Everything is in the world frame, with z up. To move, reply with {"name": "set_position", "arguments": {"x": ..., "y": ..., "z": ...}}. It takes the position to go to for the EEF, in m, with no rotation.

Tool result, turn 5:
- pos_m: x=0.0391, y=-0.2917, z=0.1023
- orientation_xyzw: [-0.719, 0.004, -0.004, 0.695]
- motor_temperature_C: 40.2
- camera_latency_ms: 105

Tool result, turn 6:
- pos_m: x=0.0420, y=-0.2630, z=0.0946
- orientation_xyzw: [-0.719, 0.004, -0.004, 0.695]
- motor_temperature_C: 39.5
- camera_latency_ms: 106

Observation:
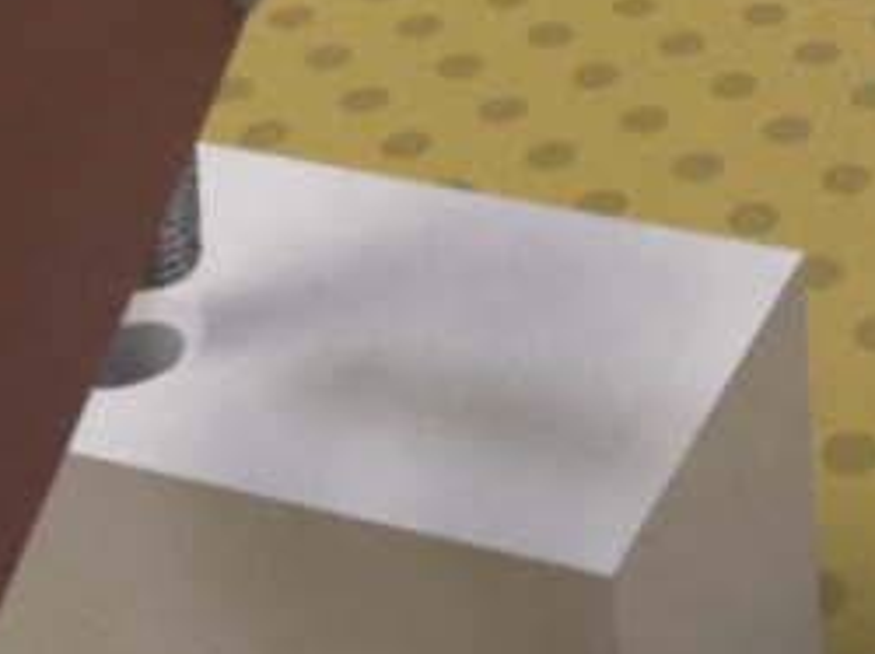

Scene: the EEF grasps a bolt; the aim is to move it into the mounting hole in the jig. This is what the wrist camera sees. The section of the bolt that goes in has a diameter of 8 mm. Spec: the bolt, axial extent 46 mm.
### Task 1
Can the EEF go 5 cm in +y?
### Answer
{"name": "set_position", "arguments": {"x": 0.0420, "y": -0.2130, "z": 0.0946}}

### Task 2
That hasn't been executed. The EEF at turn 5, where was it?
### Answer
x=0.0391, y=-0.2917, z=0.1023

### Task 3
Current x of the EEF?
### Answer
0.0420 m
